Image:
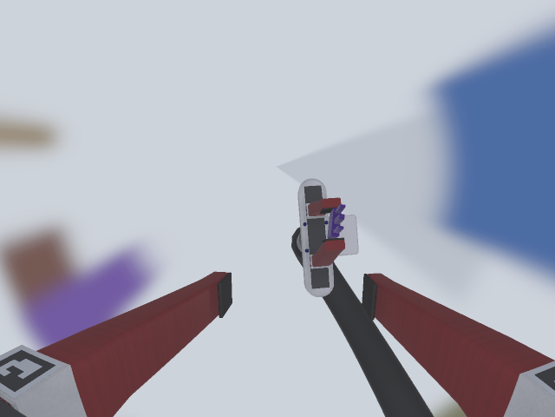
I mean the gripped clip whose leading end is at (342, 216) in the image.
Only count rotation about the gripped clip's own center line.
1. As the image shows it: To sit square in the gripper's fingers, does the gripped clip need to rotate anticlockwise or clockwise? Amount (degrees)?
anticlockwise, 11°

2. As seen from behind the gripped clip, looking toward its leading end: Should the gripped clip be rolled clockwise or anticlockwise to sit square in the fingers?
clockwise

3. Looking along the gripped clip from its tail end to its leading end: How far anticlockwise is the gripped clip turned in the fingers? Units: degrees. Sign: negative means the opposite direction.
11
